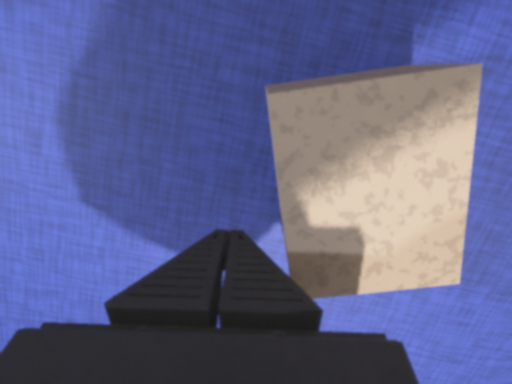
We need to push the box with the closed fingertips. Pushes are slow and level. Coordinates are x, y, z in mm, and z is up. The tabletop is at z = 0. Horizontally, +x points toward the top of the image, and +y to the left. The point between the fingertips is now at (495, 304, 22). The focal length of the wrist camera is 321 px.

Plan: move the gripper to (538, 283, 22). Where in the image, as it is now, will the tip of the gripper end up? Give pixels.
(283, 129)

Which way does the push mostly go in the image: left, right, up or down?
up

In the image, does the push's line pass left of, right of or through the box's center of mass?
Left of it

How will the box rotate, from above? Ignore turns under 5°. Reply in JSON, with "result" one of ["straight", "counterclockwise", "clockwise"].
{"result": "clockwise"}
